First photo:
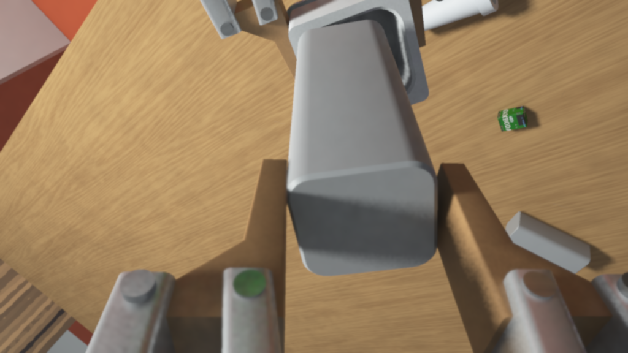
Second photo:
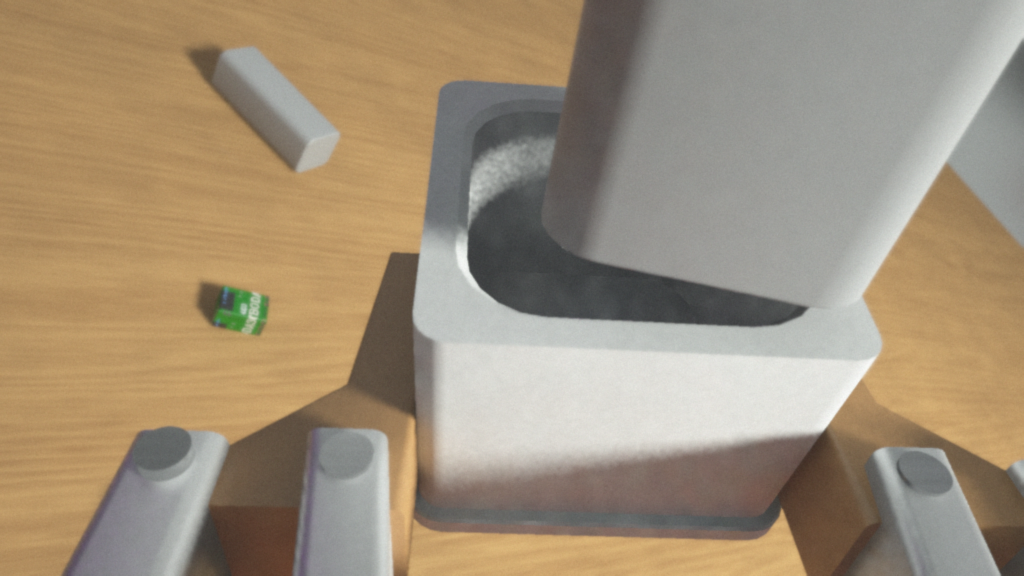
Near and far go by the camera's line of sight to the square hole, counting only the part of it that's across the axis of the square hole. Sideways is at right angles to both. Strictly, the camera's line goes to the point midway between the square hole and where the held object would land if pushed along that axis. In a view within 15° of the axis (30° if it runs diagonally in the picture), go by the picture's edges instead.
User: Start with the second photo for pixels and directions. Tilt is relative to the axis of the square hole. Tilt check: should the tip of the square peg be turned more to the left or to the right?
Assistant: right

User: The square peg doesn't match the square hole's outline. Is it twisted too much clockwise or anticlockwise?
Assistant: clockwise

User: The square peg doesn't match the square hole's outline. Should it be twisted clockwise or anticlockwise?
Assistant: anticlockwise

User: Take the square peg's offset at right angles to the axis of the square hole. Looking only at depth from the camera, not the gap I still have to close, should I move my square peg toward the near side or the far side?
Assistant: Toward the far side.

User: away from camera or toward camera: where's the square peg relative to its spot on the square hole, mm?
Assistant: toward camera, 1.4 mm

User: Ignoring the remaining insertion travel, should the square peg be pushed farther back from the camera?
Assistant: Yes.

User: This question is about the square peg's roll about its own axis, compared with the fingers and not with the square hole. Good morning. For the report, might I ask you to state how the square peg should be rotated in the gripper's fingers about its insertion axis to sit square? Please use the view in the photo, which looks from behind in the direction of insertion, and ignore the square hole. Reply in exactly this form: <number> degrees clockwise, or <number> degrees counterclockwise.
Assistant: 13 degrees clockwise

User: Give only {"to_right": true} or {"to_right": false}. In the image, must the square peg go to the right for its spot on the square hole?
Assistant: {"to_right": false}

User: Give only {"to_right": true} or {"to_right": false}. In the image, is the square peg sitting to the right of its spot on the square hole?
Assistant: {"to_right": true}

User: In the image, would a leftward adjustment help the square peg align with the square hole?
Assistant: Yes

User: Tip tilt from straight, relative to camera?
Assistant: 5° toward the camera.

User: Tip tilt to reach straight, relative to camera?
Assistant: 5° away from the camera.
